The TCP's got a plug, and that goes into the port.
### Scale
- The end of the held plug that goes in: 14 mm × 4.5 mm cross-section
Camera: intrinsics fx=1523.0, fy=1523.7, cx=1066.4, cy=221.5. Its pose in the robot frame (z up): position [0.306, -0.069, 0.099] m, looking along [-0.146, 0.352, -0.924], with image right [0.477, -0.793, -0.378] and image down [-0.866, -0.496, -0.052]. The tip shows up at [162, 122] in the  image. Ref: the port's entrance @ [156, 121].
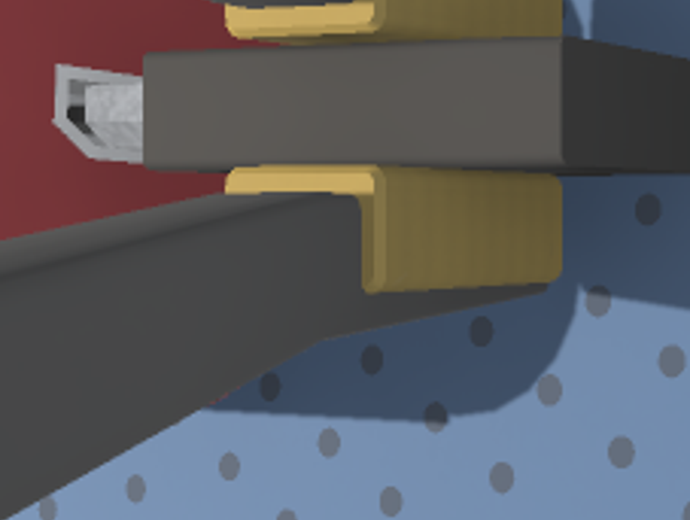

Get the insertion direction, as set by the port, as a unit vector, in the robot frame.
[-0.50, 0.86, 0.00]
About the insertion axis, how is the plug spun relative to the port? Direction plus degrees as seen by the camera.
CCW 3°
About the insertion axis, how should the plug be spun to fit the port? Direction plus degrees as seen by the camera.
CW 3°
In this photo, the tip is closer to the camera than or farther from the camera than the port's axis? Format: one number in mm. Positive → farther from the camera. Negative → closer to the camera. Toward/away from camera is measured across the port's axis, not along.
0
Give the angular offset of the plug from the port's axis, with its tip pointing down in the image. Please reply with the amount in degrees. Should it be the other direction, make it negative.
-1
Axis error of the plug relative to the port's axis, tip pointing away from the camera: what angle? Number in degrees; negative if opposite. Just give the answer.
-5
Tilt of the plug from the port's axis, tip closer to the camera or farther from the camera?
closer
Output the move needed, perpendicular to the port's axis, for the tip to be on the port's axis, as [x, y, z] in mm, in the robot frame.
[0.1, 0.0, -0.1]
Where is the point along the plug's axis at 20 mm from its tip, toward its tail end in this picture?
[370, 117]
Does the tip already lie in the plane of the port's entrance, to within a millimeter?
yes
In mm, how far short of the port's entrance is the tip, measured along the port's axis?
1 mm
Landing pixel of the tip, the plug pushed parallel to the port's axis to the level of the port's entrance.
[155, 122]
